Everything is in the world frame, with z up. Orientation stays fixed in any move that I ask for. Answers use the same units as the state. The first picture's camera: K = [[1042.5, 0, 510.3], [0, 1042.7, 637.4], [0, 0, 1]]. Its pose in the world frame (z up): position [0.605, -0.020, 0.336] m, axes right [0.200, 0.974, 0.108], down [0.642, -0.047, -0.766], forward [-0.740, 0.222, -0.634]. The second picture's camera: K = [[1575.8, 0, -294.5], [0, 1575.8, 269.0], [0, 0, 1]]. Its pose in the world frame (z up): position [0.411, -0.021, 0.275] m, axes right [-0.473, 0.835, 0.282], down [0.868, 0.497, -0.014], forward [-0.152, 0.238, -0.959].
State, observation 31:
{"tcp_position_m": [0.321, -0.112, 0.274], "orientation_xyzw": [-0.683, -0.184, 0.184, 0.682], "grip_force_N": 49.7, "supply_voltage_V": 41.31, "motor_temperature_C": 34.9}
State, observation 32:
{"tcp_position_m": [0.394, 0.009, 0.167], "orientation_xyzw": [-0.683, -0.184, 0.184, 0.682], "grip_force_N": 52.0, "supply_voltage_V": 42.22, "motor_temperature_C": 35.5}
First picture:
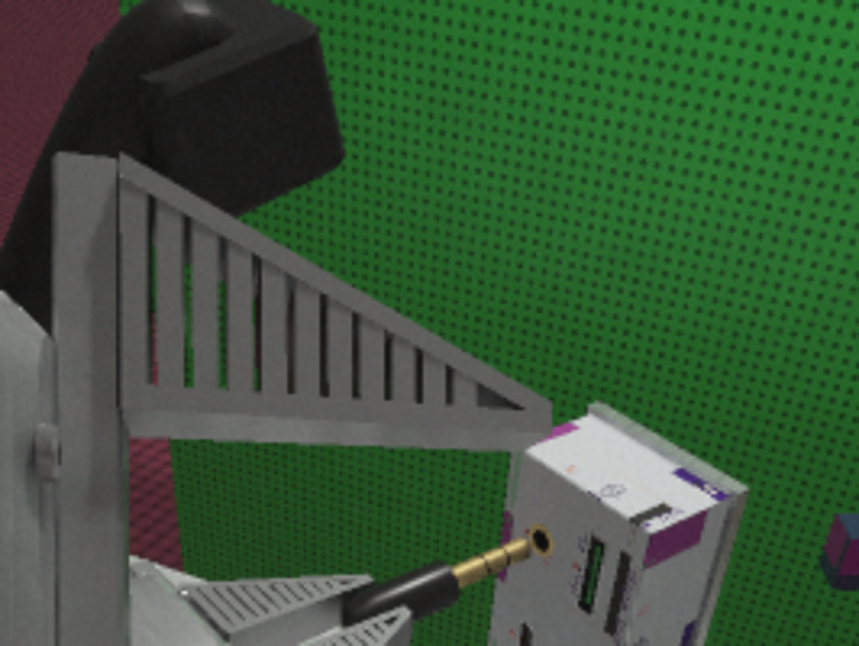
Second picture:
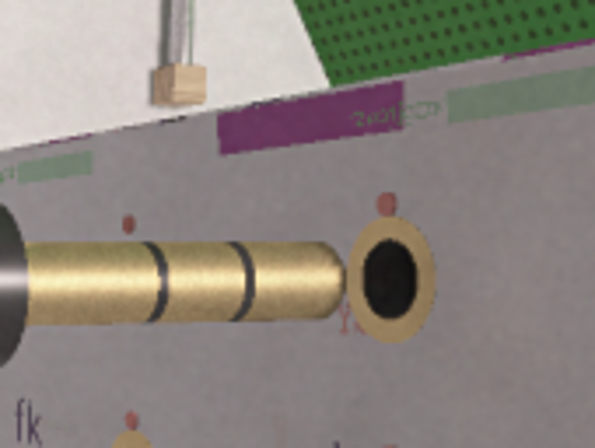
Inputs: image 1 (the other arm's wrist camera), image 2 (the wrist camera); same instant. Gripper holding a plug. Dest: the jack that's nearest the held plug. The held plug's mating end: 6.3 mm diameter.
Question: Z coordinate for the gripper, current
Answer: 0.167

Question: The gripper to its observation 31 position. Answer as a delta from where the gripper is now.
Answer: [-0.073, -0.121, 0.107]
